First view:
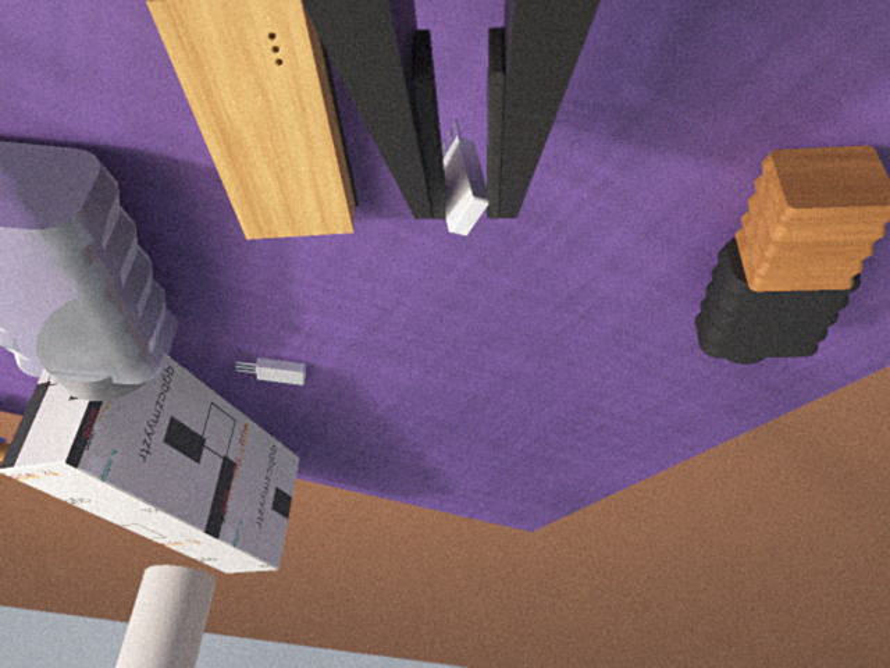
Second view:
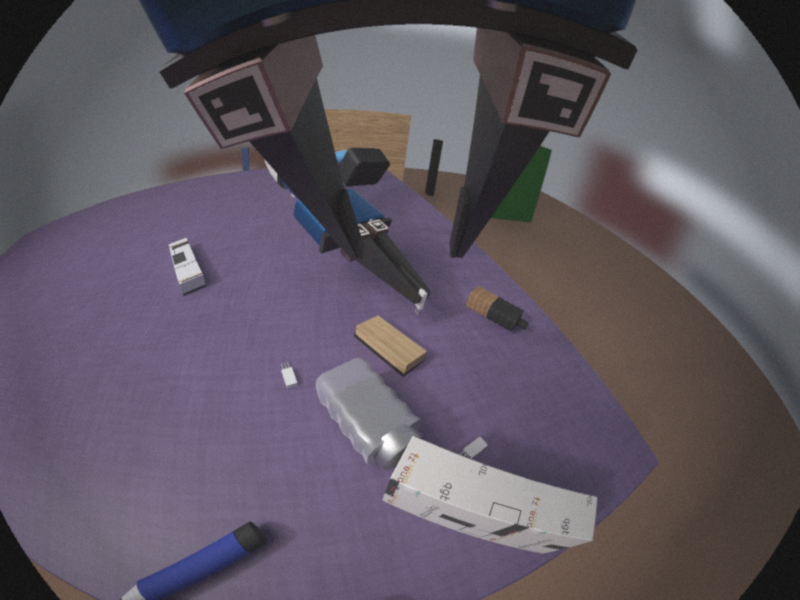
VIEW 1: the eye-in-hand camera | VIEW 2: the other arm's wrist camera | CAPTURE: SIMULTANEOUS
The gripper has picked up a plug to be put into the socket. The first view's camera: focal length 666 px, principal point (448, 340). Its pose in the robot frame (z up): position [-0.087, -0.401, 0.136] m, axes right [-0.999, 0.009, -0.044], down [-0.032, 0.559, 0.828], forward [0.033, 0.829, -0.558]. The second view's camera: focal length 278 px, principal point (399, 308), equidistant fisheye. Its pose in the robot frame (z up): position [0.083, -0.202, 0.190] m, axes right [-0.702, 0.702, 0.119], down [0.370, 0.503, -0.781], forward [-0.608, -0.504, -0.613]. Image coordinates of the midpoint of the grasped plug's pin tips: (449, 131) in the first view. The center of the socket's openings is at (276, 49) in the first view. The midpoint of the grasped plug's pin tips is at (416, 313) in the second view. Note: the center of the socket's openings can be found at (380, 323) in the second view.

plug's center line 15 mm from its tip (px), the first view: (461, 184)
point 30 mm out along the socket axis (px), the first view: (256, 161)
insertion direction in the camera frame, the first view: [-0.05, -0.83, 0.56]
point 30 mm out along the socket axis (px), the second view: (386, 295)
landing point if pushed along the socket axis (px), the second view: (414, 320)
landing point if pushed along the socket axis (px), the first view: (447, 106)

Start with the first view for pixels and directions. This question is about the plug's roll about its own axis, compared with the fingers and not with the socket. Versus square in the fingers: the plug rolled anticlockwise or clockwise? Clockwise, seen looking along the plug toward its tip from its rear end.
clockwise

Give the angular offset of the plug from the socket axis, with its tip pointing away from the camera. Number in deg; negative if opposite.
1

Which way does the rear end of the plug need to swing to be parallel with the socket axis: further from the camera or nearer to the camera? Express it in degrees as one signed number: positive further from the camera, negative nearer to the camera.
1

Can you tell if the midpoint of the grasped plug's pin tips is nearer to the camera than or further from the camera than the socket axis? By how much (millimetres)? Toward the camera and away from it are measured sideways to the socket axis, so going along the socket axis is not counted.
8.6 mm further

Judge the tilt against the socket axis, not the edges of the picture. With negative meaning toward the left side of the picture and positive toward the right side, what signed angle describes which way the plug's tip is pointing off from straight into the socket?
-6°

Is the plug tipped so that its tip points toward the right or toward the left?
Its tip points toward the left.

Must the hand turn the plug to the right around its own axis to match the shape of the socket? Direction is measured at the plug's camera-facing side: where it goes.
no

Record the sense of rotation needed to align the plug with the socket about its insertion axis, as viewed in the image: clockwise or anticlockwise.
anticlockwise

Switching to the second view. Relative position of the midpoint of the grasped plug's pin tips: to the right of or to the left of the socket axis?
right

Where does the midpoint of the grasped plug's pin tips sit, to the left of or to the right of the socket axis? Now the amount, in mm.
29.2 mm right

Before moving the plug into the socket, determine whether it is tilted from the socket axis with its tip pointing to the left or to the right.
left

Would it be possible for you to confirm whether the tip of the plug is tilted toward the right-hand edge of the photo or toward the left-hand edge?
It is tilted toward the left-hand edge.
